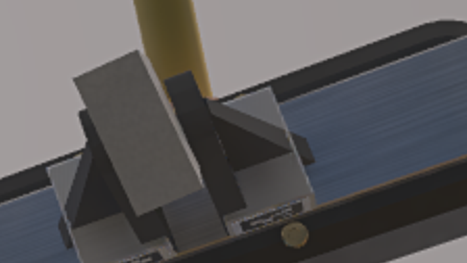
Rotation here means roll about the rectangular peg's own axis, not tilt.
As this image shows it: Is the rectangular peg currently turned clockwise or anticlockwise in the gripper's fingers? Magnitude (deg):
3.9° anticlockwise
